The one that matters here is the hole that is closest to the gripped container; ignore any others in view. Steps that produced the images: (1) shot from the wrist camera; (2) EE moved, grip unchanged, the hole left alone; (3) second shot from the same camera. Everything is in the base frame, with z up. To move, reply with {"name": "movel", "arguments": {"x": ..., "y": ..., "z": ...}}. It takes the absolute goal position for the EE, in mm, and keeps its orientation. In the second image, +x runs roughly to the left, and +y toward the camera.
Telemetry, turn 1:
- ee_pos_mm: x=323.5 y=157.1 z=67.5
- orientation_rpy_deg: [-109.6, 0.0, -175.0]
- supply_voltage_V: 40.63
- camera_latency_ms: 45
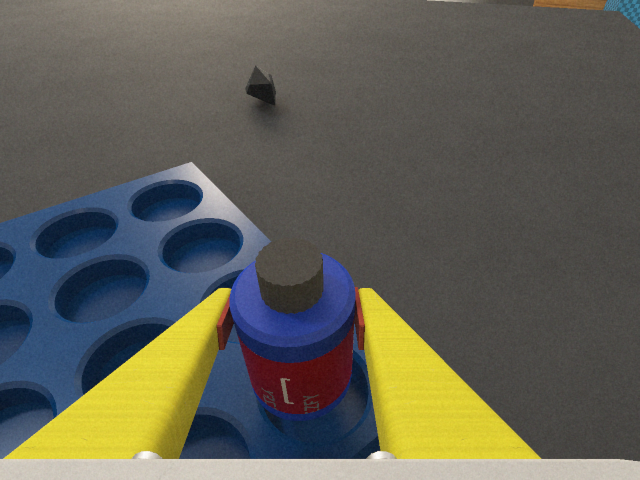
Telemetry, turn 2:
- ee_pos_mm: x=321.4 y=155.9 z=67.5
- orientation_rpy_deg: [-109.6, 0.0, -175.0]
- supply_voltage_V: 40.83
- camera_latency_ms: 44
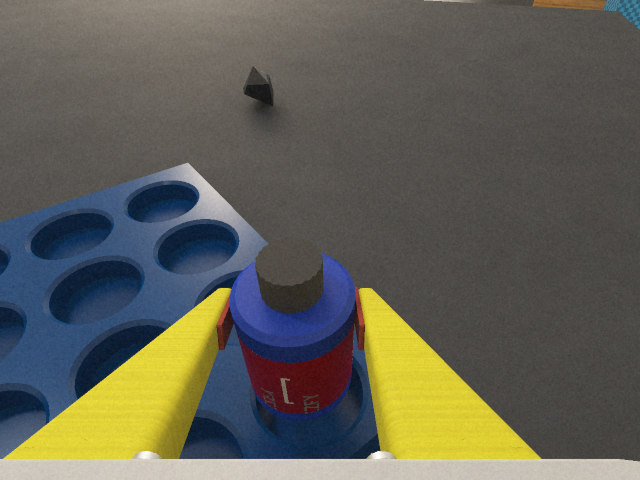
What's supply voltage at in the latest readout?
40.83 V
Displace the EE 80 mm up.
{"name": "movel", "arguments": {"x": 321.4, "y": 155.9, "z": 147.5}}
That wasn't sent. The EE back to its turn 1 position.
{"name": "movel", "arguments": {"x": 323.5, "y": 157.1, "z": 67.5}}
